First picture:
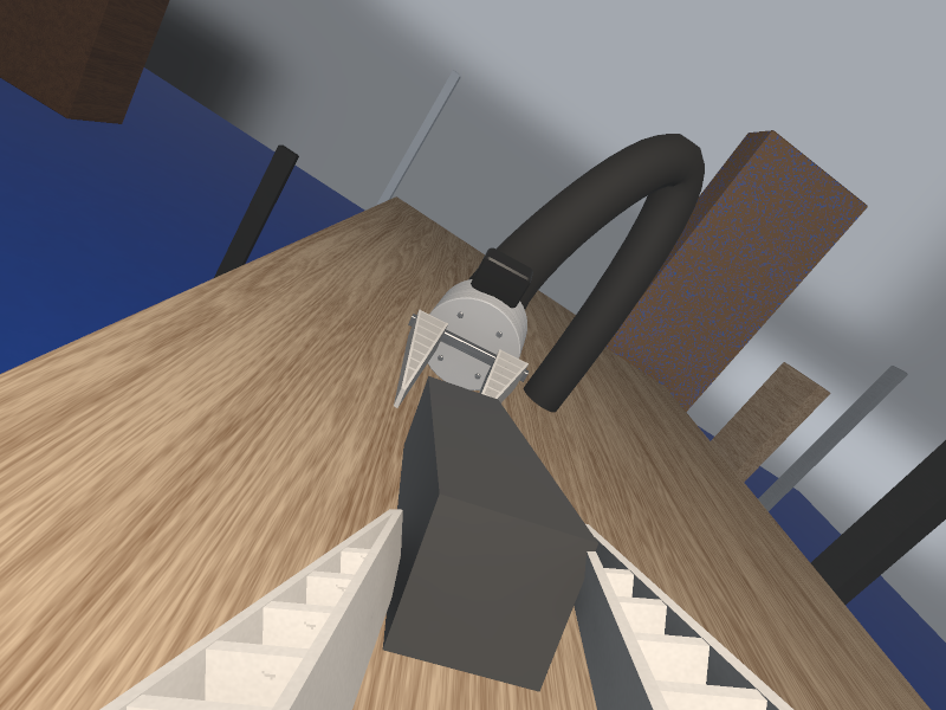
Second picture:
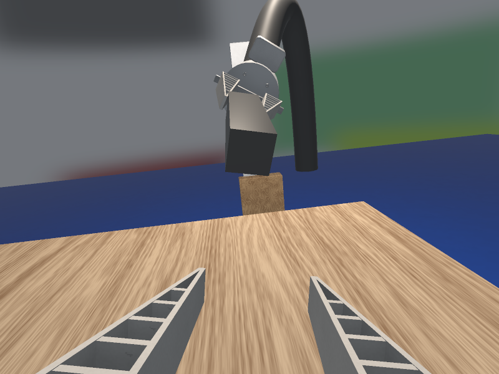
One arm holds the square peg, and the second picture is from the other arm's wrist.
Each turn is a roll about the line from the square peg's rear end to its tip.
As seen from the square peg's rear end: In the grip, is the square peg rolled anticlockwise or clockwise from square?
clockwise
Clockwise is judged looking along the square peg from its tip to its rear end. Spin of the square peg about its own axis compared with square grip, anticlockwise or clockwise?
anticlockwise
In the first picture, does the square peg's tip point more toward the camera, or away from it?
away
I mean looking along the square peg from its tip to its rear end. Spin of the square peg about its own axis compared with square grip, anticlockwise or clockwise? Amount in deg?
17 deg anticlockwise
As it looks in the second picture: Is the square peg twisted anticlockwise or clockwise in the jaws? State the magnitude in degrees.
17 deg anticlockwise
